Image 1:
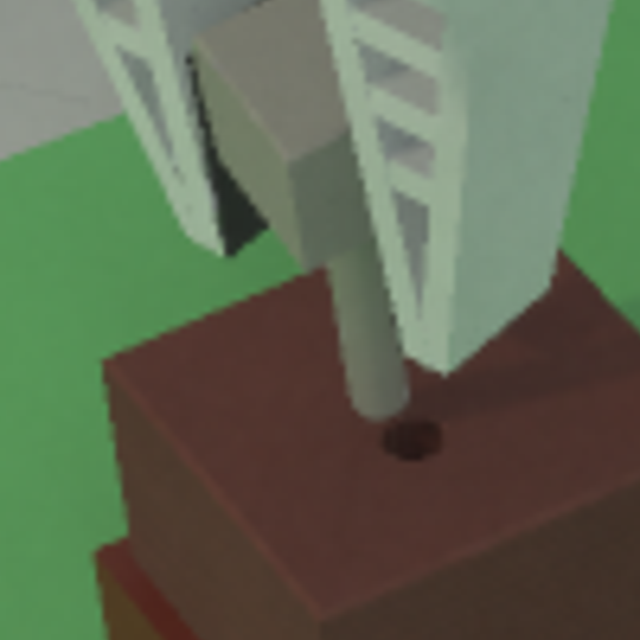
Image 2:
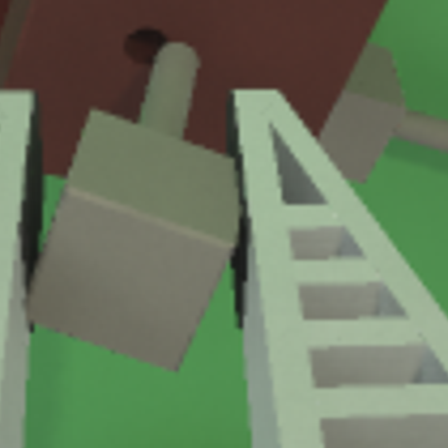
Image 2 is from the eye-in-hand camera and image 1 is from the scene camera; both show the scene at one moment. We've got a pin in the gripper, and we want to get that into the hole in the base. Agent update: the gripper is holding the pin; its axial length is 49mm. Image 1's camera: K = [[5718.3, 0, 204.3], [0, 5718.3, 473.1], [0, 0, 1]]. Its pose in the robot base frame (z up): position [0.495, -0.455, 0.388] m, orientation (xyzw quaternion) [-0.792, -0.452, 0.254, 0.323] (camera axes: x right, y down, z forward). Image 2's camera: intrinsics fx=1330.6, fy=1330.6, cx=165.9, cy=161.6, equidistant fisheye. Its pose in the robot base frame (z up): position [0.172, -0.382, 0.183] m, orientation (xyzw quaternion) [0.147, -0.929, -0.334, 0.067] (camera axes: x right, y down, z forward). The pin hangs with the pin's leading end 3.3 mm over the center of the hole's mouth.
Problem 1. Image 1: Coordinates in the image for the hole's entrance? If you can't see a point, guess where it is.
[414, 437]

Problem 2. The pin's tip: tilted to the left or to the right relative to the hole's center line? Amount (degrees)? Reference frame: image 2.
8 degrees right

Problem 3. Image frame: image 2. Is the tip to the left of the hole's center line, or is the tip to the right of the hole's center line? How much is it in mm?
3.7 mm right

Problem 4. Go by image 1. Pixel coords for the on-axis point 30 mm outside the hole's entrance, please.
[385, 182]

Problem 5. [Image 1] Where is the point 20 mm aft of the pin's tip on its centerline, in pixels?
[357, 261]

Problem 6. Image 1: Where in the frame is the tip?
[379, 395]

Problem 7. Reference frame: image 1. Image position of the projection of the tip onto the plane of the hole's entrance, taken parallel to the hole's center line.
[382, 422]

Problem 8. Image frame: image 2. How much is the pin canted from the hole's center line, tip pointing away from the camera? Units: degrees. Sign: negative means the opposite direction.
10

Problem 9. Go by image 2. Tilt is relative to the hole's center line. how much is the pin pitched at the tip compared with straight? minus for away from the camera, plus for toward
-10°

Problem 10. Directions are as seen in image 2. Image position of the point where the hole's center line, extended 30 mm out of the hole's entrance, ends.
[150, 203]

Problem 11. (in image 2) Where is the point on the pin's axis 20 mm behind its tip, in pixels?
[158, 138]

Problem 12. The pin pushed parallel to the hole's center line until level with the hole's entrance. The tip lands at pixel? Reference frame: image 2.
[176, 46]

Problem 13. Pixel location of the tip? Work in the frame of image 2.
[176, 61]

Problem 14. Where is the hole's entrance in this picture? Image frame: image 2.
[147, 47]

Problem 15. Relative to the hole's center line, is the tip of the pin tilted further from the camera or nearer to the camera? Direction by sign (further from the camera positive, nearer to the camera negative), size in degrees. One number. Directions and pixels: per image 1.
12

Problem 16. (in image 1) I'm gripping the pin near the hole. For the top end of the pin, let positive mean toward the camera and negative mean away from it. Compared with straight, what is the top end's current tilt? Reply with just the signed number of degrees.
12

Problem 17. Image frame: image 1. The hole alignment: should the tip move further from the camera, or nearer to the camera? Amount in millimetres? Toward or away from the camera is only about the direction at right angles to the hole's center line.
2.6 mm nearer

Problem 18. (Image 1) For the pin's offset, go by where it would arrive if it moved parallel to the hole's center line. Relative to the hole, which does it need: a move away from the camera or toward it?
toward
